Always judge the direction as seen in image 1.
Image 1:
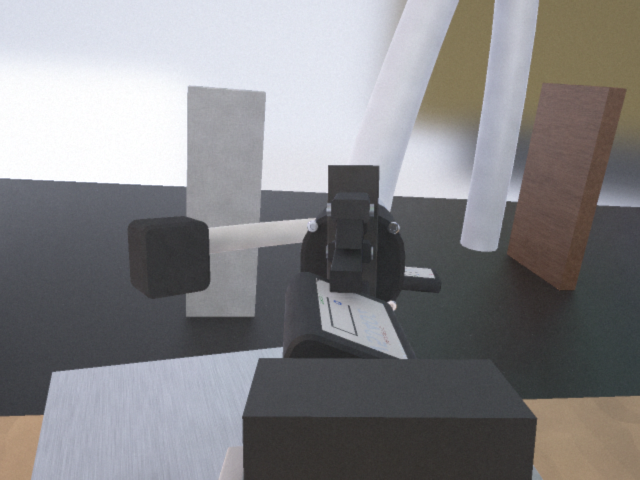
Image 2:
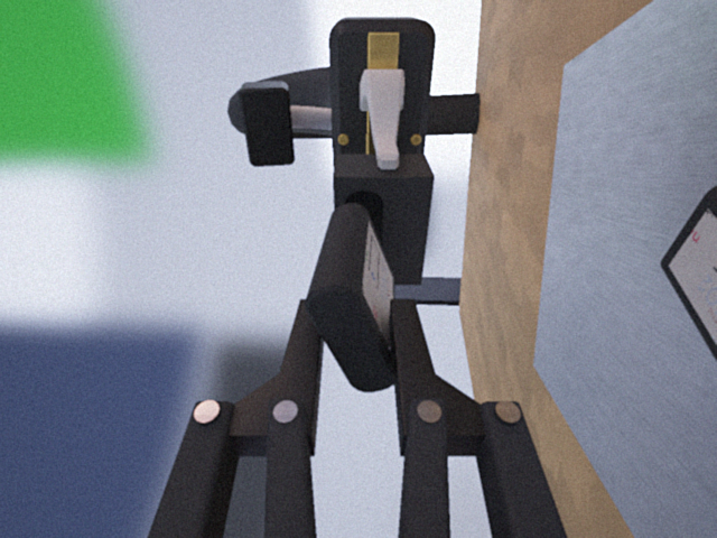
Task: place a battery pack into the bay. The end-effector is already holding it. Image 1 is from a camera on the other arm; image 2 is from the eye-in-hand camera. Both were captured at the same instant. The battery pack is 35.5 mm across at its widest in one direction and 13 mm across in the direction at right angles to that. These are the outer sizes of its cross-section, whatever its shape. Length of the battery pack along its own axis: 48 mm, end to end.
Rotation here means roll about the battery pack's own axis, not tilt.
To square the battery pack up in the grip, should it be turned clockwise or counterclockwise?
Counterclockwise
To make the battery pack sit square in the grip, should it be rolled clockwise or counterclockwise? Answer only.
Counterclockwise
